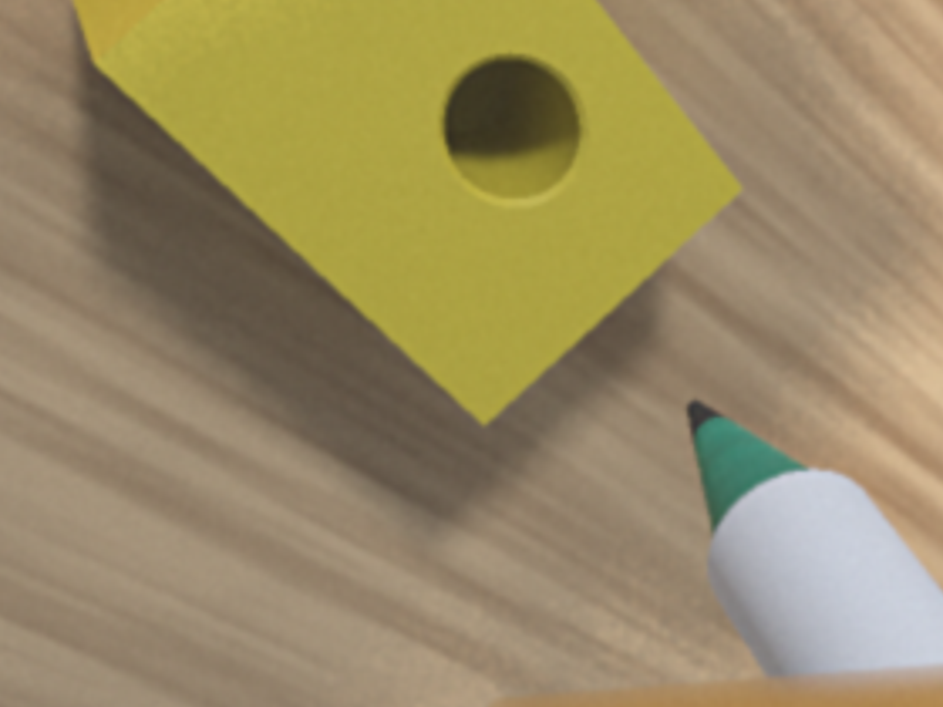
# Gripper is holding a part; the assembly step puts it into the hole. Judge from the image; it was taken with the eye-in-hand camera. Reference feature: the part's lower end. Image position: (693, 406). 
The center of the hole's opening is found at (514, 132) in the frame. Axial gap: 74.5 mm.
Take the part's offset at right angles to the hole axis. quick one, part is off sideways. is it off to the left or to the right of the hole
to the left

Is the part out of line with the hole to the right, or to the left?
left

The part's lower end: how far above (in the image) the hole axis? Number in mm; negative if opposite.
-4.8

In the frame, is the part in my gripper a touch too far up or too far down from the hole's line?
down

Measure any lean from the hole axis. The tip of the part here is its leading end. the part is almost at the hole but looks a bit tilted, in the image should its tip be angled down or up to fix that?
its tip should be angled down.

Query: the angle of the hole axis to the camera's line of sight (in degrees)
20°

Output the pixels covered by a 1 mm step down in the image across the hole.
8.4

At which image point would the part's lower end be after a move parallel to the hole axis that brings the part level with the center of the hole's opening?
(490, 176)
